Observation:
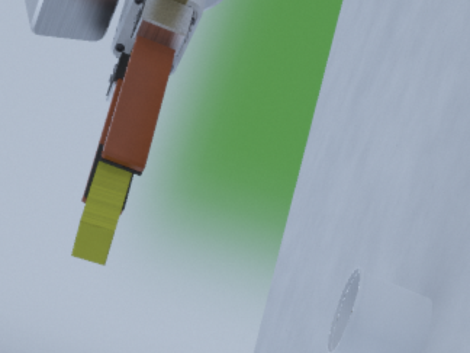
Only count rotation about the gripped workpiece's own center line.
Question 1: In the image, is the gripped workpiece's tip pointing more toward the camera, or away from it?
toward

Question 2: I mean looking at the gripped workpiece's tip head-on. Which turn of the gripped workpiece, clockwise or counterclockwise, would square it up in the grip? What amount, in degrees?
clockwise, 6 degrees

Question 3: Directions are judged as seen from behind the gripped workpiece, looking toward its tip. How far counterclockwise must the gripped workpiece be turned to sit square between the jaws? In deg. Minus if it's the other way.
6
